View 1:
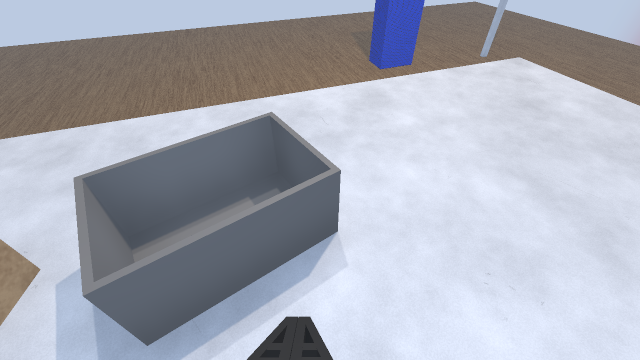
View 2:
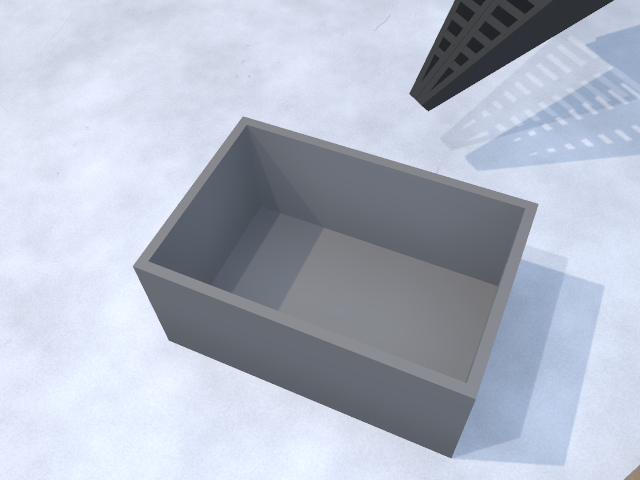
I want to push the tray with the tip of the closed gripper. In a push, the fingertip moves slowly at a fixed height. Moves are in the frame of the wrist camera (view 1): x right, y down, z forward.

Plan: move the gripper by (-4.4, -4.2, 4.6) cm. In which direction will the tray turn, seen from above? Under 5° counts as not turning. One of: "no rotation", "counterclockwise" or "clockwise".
no rotation

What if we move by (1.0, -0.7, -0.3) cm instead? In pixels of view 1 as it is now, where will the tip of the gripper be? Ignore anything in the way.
(323, 313)

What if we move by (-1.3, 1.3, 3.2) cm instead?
(278, 319)

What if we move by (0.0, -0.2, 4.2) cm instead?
(304, 282)

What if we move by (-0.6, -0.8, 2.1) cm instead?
(289, 285)

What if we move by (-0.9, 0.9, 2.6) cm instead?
(284, 315)

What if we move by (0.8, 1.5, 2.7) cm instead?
(319, 328)
